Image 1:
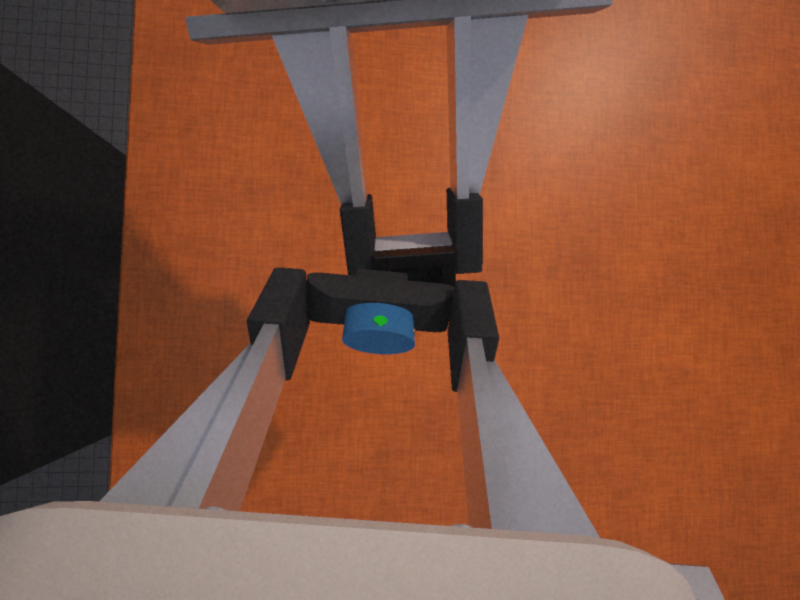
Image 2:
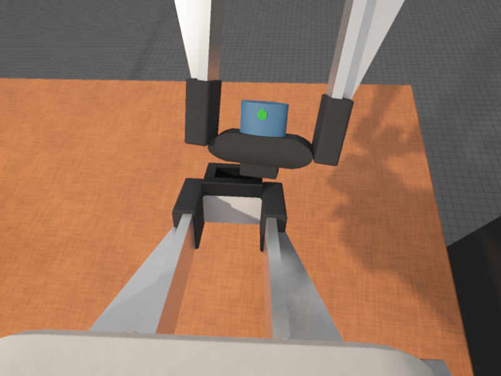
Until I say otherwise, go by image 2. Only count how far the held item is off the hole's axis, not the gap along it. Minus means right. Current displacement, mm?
-12.0 mm
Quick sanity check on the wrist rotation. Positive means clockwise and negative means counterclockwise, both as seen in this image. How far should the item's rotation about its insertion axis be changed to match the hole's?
-11°
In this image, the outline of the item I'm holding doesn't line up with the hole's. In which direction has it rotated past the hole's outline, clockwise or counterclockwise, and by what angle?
Clockwise, 11°.
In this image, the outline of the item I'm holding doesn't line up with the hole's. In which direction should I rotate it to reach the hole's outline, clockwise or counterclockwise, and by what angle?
Counterclockwise, 11°.
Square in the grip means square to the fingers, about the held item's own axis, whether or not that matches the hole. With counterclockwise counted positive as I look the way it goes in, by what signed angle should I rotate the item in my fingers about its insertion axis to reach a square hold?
4°
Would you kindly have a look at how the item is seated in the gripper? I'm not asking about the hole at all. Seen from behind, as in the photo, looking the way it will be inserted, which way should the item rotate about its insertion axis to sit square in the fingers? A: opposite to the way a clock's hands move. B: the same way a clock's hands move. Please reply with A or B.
A
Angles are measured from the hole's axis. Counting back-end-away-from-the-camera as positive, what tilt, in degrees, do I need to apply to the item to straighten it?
-8 degrees
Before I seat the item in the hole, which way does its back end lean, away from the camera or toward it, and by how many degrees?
Away from the camera, by 8 degrees.
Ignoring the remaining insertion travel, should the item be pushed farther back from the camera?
Yes.
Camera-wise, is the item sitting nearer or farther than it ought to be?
nearer
